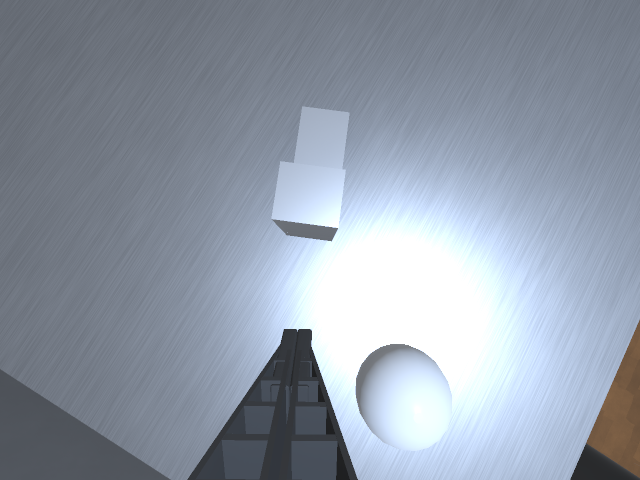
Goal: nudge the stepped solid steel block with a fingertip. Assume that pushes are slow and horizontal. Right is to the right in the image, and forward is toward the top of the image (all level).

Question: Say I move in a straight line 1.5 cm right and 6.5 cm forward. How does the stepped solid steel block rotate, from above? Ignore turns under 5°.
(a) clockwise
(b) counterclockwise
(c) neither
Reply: b

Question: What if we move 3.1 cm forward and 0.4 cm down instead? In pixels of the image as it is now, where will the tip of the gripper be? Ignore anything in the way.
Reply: [298, 282]

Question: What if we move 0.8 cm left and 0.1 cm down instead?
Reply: [282, 345]

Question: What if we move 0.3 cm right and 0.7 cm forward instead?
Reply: [304, 330]

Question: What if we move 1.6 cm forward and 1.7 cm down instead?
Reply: [300, 308]
